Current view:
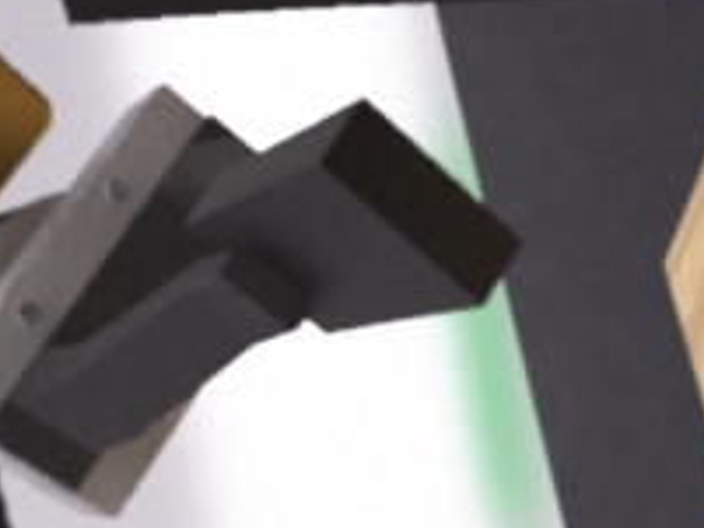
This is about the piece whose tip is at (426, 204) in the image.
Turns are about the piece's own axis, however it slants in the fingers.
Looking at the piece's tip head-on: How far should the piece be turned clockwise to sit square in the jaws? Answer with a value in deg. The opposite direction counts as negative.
0.0
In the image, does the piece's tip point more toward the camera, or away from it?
Toward
